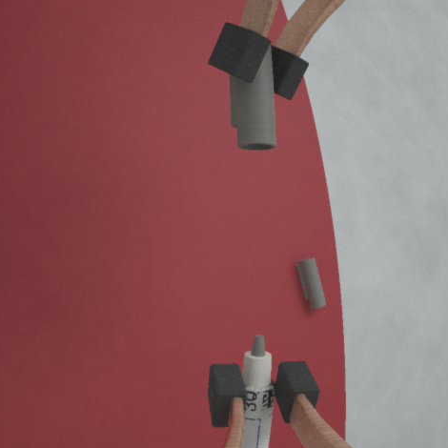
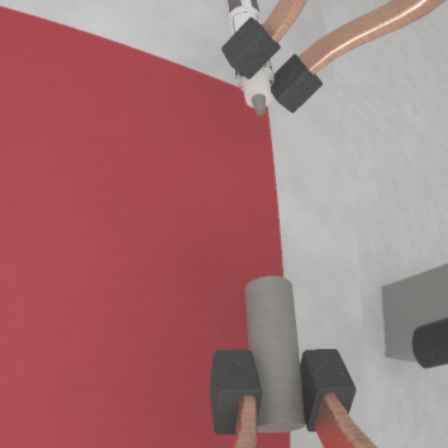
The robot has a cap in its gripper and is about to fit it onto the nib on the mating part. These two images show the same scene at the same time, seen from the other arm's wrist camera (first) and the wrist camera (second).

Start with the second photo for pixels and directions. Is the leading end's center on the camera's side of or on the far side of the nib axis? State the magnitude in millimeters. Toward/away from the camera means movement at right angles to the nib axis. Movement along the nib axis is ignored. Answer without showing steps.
far side, 4.1 mm

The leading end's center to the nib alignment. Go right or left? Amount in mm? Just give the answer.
right, 4.3 mm

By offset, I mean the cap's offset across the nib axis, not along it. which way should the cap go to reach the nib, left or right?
right

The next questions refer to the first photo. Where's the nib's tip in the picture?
[259, 335]

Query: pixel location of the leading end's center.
[256, 147]

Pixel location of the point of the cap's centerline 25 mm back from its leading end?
[254, 81]

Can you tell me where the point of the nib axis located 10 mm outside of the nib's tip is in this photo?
[260, 307]

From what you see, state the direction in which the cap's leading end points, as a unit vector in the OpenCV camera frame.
[0.00, 0.99, 0.15]

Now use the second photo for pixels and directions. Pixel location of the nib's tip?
[260, 112]

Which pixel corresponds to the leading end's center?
[268, 286]

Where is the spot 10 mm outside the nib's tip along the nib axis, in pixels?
[263, 132]

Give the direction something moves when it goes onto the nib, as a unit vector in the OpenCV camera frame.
[0.02, -0.85, 0.53]

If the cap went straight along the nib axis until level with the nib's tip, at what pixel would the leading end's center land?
[249, 121]

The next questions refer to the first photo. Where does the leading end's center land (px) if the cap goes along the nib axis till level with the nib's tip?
[253, 331]
